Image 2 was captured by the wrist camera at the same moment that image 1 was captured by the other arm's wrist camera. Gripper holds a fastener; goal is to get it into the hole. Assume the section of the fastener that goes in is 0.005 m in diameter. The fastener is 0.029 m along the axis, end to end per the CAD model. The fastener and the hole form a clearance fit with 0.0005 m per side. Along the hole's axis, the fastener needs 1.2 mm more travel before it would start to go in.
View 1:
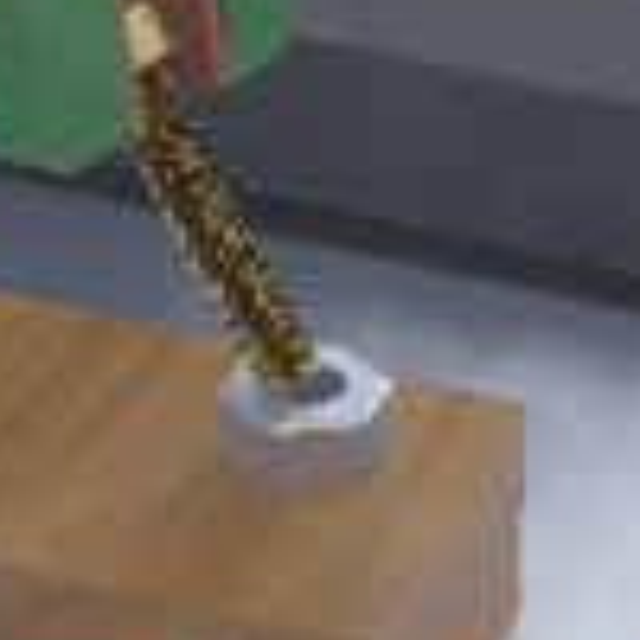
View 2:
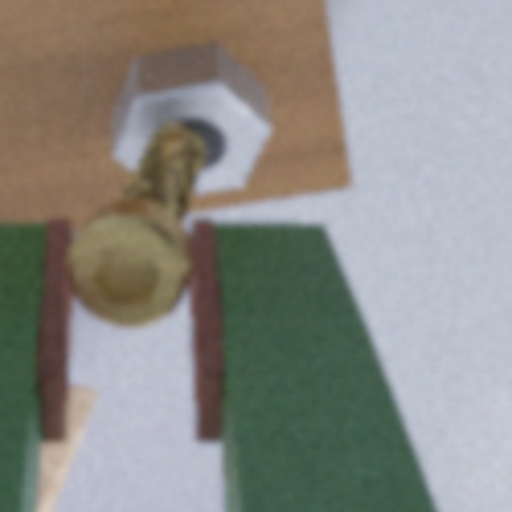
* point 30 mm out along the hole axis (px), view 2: [202, 438]
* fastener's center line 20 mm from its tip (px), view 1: [154, 126]
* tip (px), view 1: [291, 375]
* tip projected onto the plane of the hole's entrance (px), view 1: [291, 389]
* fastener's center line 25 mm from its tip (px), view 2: [134, 256]
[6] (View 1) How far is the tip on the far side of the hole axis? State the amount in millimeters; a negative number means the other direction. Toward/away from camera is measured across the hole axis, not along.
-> -0.8
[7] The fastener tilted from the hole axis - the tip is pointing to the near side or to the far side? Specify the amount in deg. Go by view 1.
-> near side, 9 degrees
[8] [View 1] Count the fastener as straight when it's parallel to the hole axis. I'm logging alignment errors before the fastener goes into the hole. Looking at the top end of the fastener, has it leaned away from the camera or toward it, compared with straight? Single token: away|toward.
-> away
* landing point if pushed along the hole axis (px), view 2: [176, 142]
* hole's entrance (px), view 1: [305, 383]
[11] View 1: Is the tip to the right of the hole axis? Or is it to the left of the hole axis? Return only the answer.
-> left
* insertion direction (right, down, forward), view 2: [0.00, -0.74, 0.67]
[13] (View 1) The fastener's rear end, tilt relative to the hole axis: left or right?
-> left
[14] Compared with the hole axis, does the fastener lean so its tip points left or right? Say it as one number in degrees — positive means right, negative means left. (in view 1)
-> 25
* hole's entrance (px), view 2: [191, 145]
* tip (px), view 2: [176, 151]
